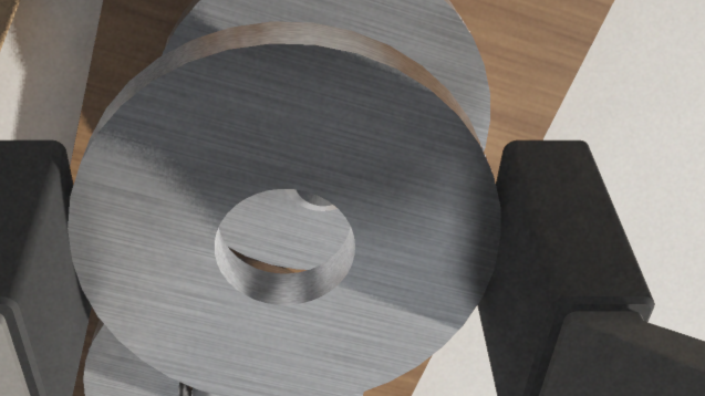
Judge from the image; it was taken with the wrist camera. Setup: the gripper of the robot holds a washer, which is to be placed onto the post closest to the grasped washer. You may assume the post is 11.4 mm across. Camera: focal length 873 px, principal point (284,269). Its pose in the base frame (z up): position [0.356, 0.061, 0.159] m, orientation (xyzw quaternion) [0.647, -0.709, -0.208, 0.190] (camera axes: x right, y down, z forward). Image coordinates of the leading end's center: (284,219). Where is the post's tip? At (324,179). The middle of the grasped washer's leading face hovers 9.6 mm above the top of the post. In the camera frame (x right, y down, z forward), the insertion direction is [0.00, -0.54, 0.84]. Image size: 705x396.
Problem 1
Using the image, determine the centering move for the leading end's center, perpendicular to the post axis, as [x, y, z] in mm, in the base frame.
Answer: [0.2, -5.2, 0.0]
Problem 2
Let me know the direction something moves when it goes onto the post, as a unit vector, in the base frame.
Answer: [0.00, 0.00, -1.00]
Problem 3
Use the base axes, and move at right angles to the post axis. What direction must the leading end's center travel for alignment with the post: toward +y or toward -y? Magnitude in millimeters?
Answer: 5.2 mm -y
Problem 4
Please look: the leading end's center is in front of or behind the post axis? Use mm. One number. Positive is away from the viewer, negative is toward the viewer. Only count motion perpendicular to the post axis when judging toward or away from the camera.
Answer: 0.4
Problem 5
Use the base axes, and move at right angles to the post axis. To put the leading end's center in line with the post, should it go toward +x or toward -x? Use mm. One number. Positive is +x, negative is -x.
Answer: 0.2
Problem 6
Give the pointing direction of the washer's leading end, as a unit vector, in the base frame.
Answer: [0.05, 0.00, -1.00]
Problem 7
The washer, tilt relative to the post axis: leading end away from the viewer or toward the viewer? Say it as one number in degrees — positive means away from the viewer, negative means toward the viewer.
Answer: -3
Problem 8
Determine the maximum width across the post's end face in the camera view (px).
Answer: 61
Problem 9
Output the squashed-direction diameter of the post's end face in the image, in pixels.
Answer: 54
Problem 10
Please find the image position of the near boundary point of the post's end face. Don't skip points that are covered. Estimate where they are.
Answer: (323,151)
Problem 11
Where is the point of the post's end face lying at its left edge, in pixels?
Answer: (293,180)
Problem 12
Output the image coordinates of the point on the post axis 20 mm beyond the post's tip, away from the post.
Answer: (330,259)
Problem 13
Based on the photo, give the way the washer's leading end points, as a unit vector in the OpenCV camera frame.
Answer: [0.00, -0.58, 0.81]
